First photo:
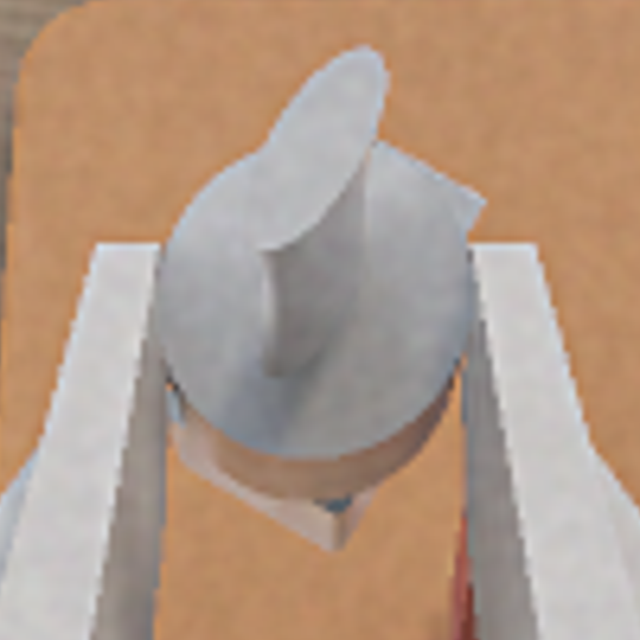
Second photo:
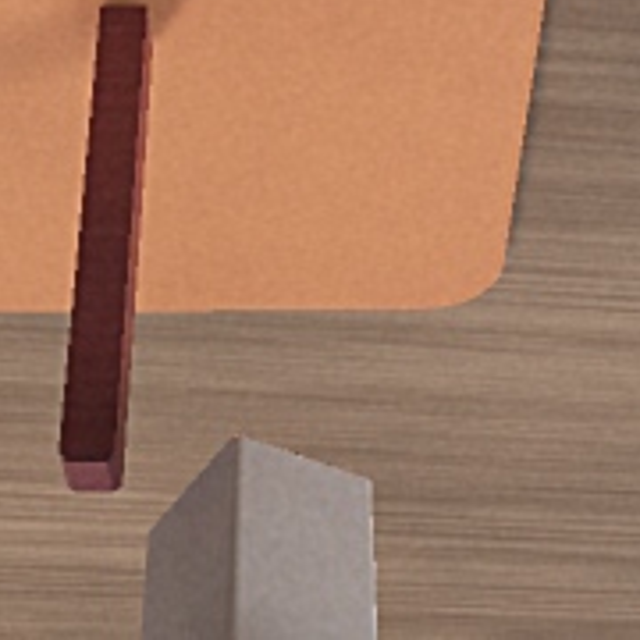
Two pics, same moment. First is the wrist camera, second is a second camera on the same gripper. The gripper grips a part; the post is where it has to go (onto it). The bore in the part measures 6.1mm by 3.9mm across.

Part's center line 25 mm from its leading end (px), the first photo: [315, 310]
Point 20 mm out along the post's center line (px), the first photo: [546, 257]
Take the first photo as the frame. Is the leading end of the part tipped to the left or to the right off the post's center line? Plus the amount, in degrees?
1° left
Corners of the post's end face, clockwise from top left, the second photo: [67, 463], [106, 462], [113, 491], [74, 492]
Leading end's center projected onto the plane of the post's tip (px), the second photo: [258, 477]
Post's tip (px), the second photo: [90, 477]
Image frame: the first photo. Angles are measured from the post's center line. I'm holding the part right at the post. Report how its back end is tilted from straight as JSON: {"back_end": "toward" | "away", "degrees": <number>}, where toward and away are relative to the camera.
{"back_end": "toward", "degrees": 13}
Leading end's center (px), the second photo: [258, 505]
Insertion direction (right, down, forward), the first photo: [-0.01, 0.54, 0.84]
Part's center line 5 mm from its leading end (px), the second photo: [256, 578]
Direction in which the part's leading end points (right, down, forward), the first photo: [0.00, 0.33, 0.95]
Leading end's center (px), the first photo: [315, 407]
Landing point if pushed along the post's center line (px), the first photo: [315, 421]
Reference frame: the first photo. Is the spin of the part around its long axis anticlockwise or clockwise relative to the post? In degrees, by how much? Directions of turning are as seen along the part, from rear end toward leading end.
30° clockwise
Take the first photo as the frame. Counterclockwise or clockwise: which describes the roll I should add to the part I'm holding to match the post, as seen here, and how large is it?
Counterclockwise, 30°.
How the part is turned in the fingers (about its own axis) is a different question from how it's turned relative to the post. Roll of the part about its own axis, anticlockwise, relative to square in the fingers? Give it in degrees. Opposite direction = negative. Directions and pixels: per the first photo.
-30
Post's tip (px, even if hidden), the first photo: [517, 424]
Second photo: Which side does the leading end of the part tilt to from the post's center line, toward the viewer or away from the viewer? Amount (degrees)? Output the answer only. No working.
13° away
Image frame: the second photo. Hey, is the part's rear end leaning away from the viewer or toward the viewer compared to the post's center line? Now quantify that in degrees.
13° toward
